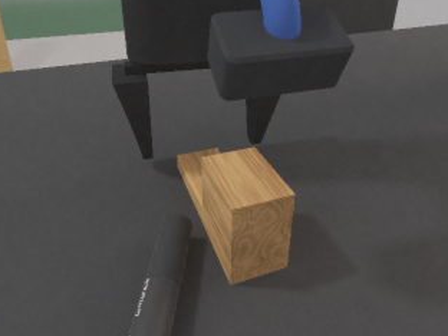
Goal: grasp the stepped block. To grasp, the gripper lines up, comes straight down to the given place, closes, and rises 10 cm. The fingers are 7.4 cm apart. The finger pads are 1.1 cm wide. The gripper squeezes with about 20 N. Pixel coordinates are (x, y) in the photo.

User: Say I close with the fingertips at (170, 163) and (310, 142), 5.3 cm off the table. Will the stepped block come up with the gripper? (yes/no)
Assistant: no
